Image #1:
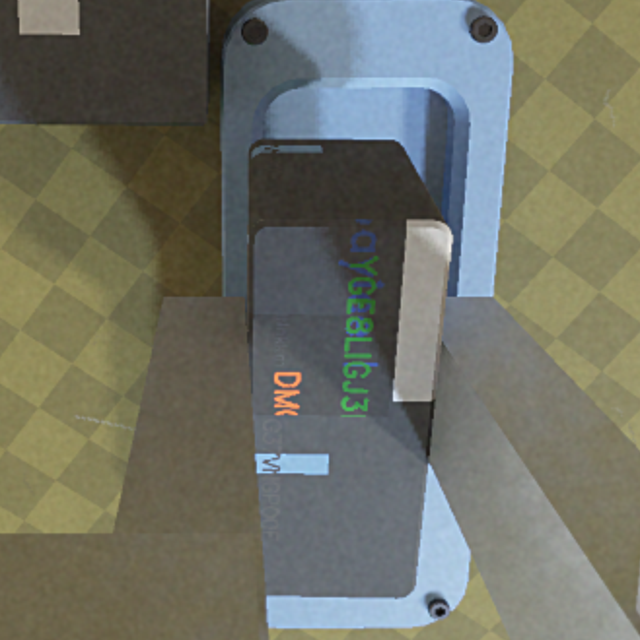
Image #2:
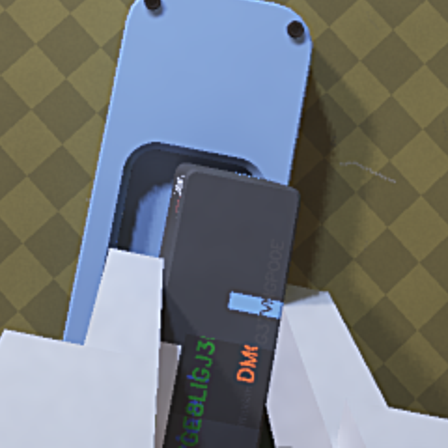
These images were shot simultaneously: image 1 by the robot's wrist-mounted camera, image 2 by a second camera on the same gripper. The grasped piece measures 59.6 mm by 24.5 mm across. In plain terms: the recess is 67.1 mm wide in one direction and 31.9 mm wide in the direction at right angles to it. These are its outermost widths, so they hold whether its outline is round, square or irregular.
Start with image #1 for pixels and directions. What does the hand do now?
Tilt the grasped piece's back end 3° to the right and 4° toward the viewer, pivoting on its leading end. Move the grasped piece 7.1 mm to the right. Then push it straight in.
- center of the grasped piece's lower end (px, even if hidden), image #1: (319, 306)
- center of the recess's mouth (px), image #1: (355, 281)
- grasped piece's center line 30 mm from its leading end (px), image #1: (337, 415)
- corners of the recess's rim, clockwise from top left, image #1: (264, 90), (460, 89), (435, 448), (262, 449)
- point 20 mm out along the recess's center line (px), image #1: (375, 333)
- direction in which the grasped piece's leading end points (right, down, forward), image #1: [0.03, -0.35, 0.94]
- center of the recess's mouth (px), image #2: (173, 295)
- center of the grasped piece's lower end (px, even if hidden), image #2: (203, 296)
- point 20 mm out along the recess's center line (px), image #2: (174, 319)
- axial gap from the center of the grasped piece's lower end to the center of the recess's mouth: 5.1 mm
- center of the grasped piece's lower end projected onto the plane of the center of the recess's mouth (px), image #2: (202, 290)
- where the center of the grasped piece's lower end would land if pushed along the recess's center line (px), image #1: (316, 293)
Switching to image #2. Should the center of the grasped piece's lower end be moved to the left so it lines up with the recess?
yes
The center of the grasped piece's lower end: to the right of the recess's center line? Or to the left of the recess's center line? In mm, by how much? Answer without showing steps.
right, 7.0 mm
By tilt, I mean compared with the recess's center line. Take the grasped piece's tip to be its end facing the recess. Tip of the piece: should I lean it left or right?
Right.
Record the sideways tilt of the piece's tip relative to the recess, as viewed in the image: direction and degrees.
Left, 2°
